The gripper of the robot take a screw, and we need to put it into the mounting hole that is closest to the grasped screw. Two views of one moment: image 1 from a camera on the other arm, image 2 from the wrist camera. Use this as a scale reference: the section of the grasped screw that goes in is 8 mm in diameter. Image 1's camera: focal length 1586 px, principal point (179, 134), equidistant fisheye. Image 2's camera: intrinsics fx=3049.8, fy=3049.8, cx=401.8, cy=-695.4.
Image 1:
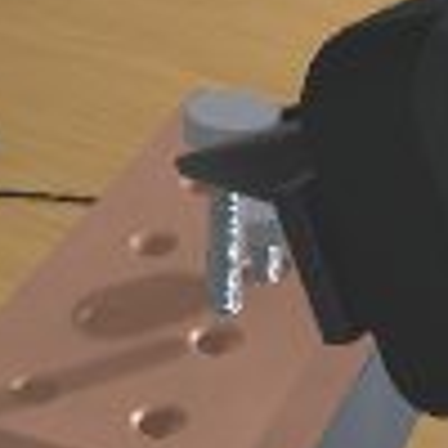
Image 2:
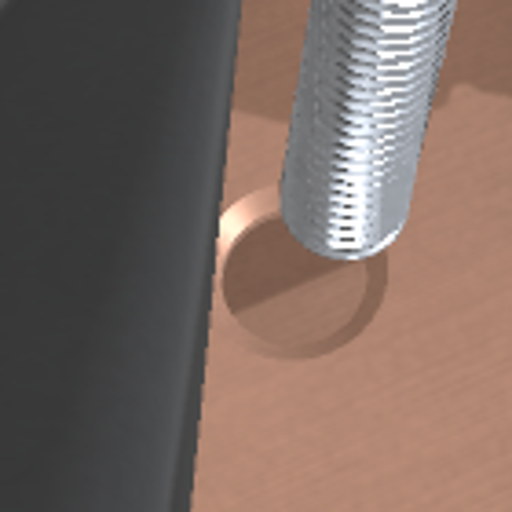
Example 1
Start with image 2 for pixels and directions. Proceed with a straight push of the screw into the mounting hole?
Not yet. Swing the screw's upper end 7° to the left, pivoting on its bottom. Move the screw 3.2 mm to the left and 0.7 mm nearer to the camera. Then slide it straight in.
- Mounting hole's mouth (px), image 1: (216, 339)
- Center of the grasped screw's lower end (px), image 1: (222, 306)
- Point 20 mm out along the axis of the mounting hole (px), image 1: (211, 263)
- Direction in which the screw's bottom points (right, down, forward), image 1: [-0.03, 0.90, 0.44]
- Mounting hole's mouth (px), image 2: (293, 269)
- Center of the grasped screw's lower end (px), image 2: (342, 202)
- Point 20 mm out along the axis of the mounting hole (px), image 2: (282, 104)
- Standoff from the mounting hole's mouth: 6.8 mm
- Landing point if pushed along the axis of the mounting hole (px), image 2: (344, 255)
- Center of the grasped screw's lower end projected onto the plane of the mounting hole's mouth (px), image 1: (224, 331)
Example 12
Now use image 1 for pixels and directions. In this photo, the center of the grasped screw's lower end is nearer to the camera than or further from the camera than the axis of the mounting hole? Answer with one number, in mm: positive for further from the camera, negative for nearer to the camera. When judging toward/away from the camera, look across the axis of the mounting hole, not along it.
+2.7
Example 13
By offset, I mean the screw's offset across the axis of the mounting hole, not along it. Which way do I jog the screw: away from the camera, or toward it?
toward
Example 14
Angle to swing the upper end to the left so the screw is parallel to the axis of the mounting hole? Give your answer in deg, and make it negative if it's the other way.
+5
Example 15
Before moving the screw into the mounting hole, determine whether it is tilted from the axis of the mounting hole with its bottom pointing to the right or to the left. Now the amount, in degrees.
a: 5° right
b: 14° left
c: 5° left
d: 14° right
c
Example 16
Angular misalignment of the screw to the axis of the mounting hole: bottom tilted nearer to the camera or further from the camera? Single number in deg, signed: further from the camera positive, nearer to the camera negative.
-4
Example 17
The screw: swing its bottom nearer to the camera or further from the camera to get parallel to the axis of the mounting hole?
Further
